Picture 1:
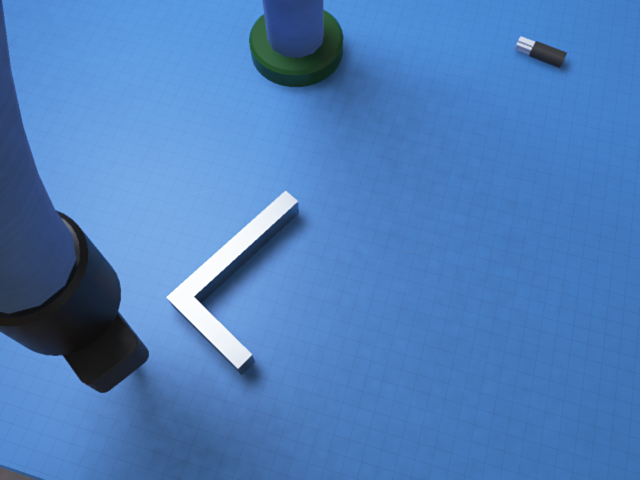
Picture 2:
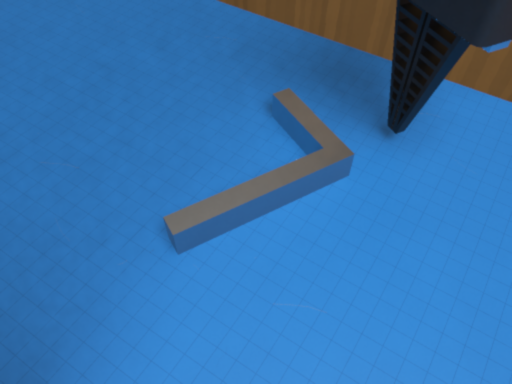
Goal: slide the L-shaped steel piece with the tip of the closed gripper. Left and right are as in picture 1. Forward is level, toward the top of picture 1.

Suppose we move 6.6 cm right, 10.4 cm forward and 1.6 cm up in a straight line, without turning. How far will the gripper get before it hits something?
About 4.6 cm
